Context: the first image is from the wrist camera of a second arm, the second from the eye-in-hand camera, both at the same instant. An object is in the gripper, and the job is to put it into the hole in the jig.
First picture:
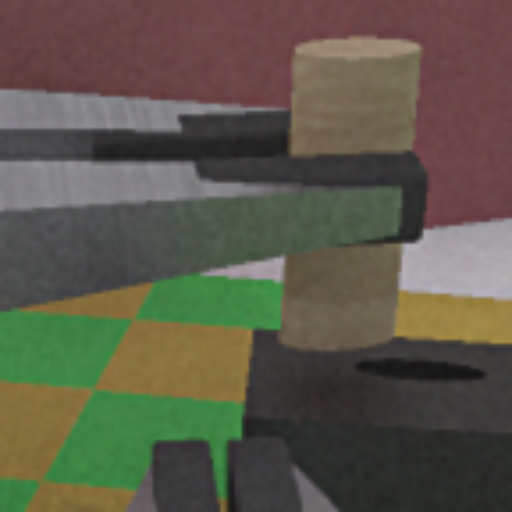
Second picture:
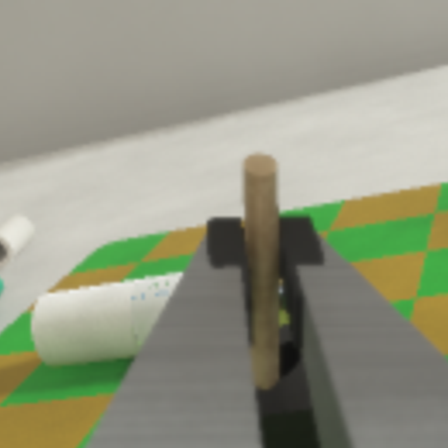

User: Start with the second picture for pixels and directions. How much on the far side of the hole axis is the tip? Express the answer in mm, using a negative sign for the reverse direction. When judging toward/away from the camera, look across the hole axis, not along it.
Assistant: -8.9
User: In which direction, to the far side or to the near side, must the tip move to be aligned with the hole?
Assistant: far side
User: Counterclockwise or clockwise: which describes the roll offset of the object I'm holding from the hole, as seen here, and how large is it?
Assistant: Counterclockwise, 13°.
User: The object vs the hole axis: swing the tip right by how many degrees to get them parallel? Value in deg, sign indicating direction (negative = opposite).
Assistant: 13
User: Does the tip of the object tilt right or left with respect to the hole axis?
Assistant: left
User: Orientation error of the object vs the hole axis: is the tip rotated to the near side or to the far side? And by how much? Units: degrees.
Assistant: 4 deg to the far side
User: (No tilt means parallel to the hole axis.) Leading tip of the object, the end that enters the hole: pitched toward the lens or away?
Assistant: Away
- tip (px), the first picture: [337, 336]
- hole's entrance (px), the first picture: [420, 370]
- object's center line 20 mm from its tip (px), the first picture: [349, 173]
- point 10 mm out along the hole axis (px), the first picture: [428, 283]
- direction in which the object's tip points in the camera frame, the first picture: [0.00, 0.83, 0.55]
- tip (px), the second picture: [263, 369]
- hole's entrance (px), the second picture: [281, 360]
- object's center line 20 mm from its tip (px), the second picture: [261, 251]
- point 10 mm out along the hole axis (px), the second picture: [266, 306]
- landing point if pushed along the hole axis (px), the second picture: [267, 386]
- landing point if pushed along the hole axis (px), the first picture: [335, 362]
